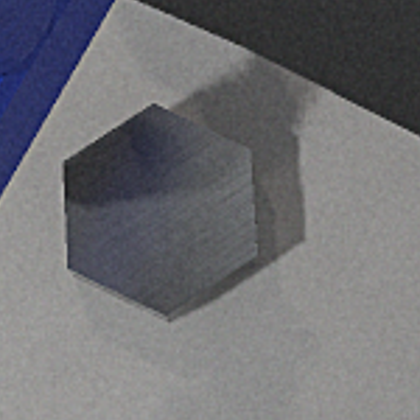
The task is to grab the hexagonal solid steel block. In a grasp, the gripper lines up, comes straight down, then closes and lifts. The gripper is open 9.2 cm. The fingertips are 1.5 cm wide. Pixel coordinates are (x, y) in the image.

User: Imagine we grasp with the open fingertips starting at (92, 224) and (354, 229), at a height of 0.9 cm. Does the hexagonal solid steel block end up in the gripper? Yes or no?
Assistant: No
